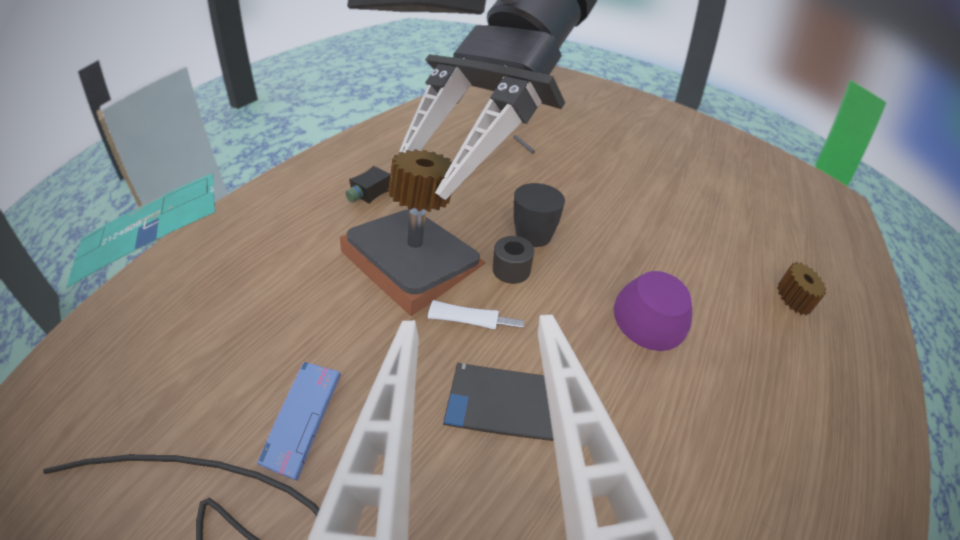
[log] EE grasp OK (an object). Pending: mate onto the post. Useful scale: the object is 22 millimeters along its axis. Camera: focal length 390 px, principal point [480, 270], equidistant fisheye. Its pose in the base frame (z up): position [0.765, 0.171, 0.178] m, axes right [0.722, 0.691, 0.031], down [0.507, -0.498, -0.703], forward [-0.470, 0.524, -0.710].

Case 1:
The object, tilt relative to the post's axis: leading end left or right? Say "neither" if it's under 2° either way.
left
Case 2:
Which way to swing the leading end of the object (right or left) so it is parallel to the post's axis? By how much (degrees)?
right, 3°
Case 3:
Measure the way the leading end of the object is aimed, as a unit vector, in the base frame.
[-0.07, -0.20, -0.98]
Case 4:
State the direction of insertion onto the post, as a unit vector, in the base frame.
[0.00, -0.20, -0.98]
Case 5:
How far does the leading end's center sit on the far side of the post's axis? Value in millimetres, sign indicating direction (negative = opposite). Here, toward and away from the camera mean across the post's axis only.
0.1
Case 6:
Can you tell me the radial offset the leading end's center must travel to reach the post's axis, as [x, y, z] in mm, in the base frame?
[0.1, 0.0, 0.0]
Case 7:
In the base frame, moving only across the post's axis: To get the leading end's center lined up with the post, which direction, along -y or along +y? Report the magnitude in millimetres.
0.0 mm
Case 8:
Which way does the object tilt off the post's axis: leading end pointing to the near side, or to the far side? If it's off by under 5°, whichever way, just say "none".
none
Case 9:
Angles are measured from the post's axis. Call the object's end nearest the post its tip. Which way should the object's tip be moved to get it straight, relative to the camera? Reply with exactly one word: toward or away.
toward
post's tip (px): [417, 211]
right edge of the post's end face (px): [426, 212]
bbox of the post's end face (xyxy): [409, 207, 426, 215]
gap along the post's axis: 11.6 mm
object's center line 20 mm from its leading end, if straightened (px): [422, 164]
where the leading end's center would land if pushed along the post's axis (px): [417, 211]
